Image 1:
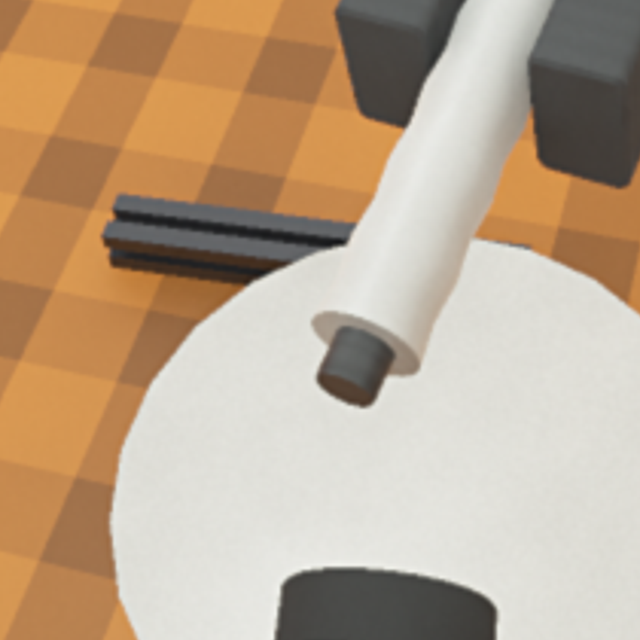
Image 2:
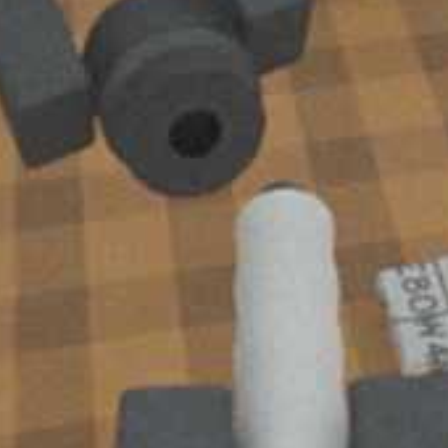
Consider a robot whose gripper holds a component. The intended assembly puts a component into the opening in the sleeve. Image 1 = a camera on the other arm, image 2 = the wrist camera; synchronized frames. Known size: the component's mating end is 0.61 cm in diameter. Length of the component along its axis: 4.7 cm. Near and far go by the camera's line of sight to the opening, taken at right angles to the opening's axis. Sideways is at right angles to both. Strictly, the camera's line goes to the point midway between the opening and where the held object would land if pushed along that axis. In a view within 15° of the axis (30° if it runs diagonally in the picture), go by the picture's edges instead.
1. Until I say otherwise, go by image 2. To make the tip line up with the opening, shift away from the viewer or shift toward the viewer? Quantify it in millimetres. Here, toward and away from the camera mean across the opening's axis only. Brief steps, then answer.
Image 2: tip at [284, 200], opening at [195, 133]
Image 1: tip at [344, 390], opening at [389, 595]
Let g be the gap along the axis, d the offset away from image 2's camera, and s the offset to the right in image 2
s ≈ 5.7 mm
In image 2 it looks 11.3 mm out along the axis: 0.53 g + 0.85 d - 0.02 s = 11.3
In image 1 it looks 17.0 mm out along the axis: 0.98 g - 0.21 d + 0.04 s = 17.0
Solving: g = 17.6 mm, d = 2.4 mm
=> Toward, 2.4 mm
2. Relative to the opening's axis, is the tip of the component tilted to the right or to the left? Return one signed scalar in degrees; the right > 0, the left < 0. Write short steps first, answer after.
Tip at [284, 200]
30 mm back along its center line: [290, 402]
If it were straight, that would be at [371, 363]
The difference has a component of 91.0 px to the left
At about 10.5 px/mm, that's 91.0 / 10.5 = 8.7 mm
Its tail end leans asin(8.7 / 30) = 17° that way, so its tip points to the right
=> +17
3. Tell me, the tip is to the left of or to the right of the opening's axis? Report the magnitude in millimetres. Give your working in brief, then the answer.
Tip at [284, 200], opening at [195, 133]
Gap along the axis ≈ 17.7 mm
Pushed straight in, it lands at [244, 126]
Its miss has a component of 46.4 px to the right
Scale that way ≈ 8.09 px/mm
Offset = 46.4 / 8.09 = 5.7 mm
=> Right, 5.7 mm
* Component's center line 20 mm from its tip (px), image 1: [425, 212]
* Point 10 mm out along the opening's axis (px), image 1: [402, 478]
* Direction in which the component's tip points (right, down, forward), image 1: [-0.39, 0.75, -0.54]
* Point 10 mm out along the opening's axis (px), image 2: [214, 174]
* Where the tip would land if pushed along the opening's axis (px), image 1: [318, 590]
